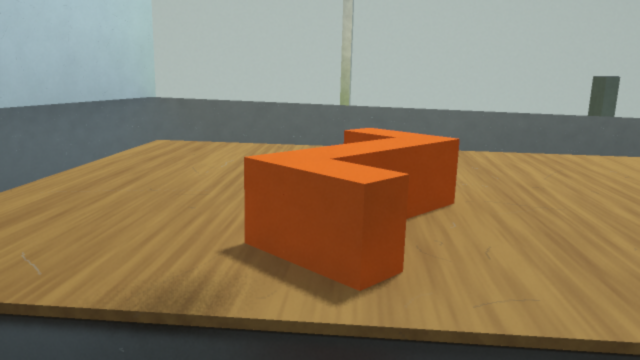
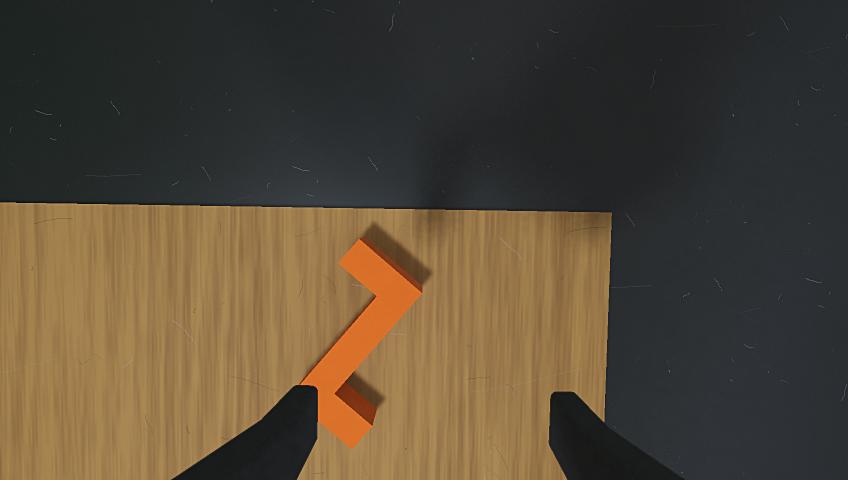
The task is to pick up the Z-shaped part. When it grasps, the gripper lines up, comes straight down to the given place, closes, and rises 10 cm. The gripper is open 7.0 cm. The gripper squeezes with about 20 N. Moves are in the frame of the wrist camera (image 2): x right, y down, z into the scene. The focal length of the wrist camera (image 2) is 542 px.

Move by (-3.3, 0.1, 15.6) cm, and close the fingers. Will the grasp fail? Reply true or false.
false

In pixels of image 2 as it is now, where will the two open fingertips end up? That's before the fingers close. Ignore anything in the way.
(313, 331) and (431, 334)

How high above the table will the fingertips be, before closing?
0.5 cm
